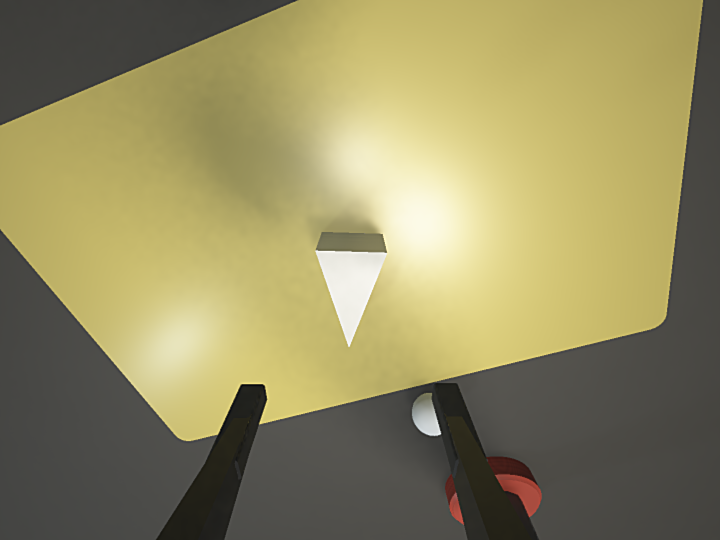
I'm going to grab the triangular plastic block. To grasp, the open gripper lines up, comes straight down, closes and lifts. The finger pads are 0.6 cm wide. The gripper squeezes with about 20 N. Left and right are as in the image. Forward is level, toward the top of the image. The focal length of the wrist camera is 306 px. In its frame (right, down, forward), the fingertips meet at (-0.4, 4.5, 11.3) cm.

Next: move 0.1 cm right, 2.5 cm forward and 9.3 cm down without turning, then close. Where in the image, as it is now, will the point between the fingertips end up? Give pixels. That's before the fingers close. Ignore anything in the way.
(354, 242)

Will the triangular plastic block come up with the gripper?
Yes
